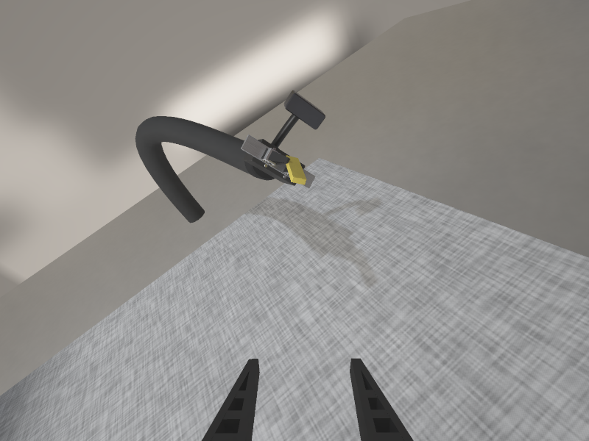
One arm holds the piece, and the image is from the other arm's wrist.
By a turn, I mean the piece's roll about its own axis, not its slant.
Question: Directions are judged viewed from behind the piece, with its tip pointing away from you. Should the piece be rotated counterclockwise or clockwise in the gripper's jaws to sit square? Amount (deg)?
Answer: 18 degrees counterclockwise
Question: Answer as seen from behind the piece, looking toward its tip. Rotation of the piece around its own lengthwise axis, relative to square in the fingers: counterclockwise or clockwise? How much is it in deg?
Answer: 18 degrees clockwise
